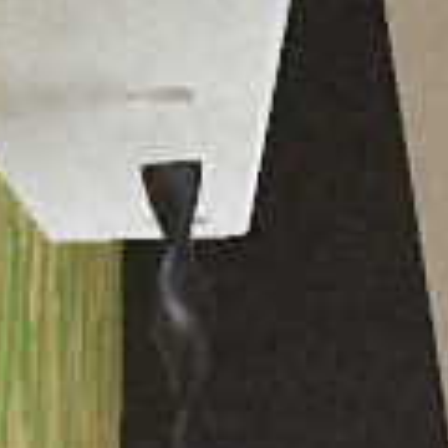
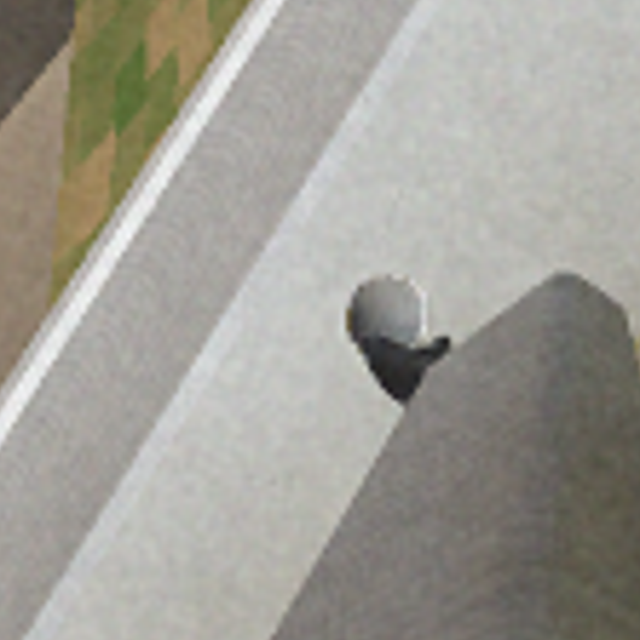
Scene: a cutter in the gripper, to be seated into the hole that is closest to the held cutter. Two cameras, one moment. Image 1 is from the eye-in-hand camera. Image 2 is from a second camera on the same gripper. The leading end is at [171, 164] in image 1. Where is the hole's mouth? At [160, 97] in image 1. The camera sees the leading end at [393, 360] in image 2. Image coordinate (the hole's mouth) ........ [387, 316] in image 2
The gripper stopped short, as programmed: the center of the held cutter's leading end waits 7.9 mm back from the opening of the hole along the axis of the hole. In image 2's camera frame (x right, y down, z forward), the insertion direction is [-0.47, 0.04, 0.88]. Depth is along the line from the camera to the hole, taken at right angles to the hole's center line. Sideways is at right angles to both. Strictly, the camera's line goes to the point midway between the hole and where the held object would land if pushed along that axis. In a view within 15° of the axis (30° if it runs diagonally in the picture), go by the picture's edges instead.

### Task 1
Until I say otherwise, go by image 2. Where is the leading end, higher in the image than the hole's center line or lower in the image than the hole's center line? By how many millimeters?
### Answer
Lower, 3.2 mm
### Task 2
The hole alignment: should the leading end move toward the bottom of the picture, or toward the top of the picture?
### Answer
Up
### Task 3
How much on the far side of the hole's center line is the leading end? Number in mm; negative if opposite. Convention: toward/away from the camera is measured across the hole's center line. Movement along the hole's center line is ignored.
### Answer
-1.8
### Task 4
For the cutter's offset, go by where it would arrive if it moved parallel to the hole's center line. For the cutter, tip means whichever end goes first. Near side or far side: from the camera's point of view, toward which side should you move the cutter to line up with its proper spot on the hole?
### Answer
Far side
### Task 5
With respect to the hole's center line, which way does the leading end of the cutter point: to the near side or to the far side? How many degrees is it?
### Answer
Far side, 3°
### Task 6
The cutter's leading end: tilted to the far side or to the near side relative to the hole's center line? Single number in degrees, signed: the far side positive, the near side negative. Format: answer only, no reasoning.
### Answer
3
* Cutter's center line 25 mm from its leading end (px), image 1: [192, 419]
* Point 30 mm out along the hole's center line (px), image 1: [168, 392]
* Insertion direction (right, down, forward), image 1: [-0.03, -0.99, 0.14]
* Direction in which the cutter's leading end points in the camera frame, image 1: [-0.09, -0.98, 0.15]
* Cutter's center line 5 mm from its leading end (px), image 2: [415, 368]
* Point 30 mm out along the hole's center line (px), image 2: [553, 364]
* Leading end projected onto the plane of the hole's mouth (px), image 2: [356, 348]
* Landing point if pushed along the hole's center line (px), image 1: [169, 87]
